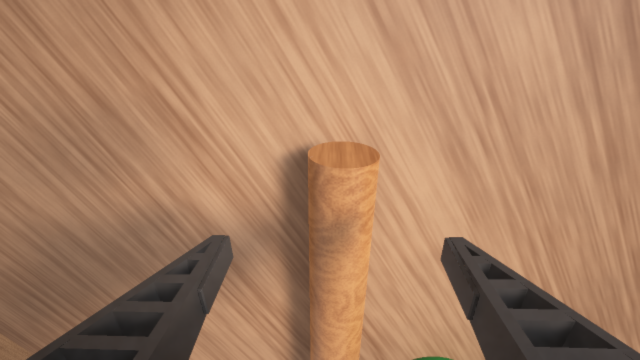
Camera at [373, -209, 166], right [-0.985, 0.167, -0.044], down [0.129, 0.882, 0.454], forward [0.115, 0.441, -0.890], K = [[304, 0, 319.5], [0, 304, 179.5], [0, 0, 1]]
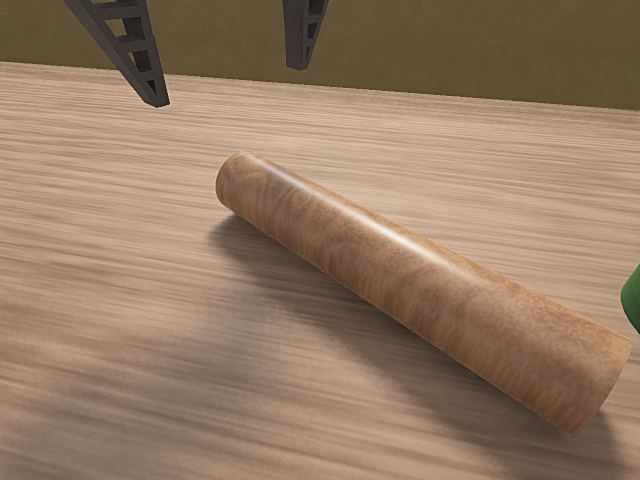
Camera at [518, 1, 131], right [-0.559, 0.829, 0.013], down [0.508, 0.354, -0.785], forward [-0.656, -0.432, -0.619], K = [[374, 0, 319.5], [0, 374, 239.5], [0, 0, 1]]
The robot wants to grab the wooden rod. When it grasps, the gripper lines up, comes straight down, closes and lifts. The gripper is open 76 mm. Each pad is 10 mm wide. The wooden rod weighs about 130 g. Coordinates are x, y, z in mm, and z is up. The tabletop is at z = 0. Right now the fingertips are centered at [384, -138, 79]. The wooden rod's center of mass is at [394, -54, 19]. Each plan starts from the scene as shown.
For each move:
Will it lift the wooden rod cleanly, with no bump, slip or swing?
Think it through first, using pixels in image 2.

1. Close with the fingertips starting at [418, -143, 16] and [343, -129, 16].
Open fingertips: [199, 218] and [302, 171]
Their height above the table: 16 mm
Way in: clear.
The fingers overlap it by 21 mm from their tips.
Width at the pads: 36 mm
Once gripped, the pads press on it head-on.
Weight: about 130 g
Center of mass: [367, 253], 83 mm horizontally from the middle of where it's gripped
The pads can hold that.
Answer: Yes.

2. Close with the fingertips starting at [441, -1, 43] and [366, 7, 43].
Open fingertips: [462, 346] and [538, 226]
Their height above the table: 43 mm
Way in: clear.
Between the pads: nothing. They close 6 mm short of it.
Answer: No.
